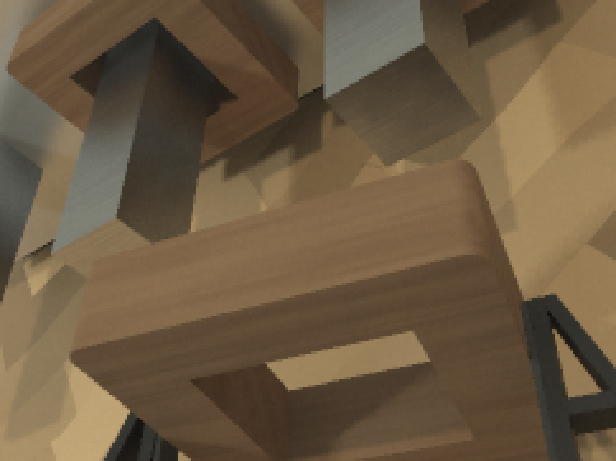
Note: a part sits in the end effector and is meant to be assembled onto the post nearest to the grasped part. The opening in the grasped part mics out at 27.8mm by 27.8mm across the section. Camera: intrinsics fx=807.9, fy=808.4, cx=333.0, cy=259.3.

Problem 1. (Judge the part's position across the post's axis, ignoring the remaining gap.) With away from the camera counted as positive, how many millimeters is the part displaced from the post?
7 mm
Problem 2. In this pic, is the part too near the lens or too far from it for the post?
Too far
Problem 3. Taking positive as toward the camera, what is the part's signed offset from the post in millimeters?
-7 mm
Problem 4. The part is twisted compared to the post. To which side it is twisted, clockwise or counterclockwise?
Clockwise
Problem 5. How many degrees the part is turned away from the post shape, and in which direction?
14° clockwise
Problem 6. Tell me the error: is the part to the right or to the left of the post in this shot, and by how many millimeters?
To the left, 11 millimeters
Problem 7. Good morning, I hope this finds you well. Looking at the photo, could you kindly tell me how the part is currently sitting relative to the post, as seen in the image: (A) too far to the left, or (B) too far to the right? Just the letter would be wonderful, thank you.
A
